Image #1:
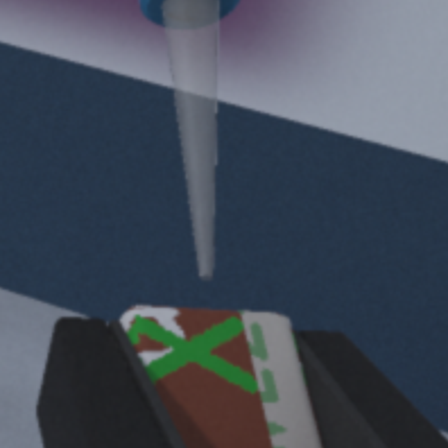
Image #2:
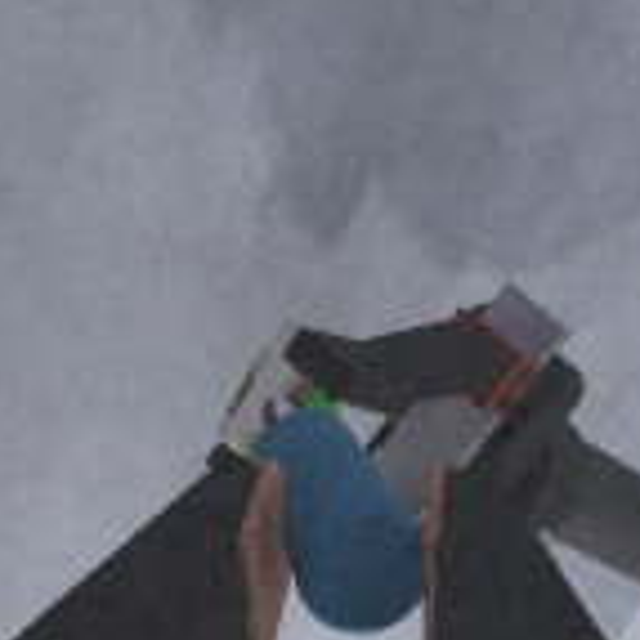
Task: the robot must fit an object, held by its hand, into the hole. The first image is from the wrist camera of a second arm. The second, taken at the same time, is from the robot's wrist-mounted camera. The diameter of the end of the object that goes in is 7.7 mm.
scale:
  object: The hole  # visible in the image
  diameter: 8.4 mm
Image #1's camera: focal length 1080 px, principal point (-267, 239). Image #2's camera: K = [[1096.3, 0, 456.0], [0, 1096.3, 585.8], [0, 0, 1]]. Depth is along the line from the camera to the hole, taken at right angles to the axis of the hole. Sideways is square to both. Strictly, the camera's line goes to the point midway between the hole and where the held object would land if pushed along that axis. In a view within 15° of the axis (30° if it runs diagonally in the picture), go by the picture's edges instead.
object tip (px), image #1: (206, 277)
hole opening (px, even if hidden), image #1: (195, 343)
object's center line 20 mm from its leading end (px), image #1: (198, 146)
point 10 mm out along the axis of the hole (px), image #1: (180, 272)
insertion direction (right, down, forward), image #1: [-0.05, 0.83, -0.55]
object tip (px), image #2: (278, 395)
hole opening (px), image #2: (283, 416)
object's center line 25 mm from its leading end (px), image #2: (293, 425)
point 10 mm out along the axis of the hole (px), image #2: (280, 427)
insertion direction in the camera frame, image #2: [-0.09, -0.35, 0.93]
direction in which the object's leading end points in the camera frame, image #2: [-0.24, -0.35, 0.91]
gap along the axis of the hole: 11.9 mm
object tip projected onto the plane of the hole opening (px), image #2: (282, 383)
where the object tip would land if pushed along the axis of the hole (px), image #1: (224, 360)
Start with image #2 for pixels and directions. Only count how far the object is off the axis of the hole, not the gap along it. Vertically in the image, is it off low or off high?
High
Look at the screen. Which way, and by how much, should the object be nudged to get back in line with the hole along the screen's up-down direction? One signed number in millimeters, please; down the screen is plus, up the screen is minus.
+6.2 mm
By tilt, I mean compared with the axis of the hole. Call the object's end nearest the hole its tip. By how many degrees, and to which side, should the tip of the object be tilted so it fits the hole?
9° to the right
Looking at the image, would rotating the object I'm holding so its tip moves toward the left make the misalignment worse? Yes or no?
Yes
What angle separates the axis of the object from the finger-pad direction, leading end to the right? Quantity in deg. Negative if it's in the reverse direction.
-15
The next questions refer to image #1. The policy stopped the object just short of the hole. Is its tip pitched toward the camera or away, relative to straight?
Its tip is pitched away from the camera.
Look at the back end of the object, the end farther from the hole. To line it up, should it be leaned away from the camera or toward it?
Away
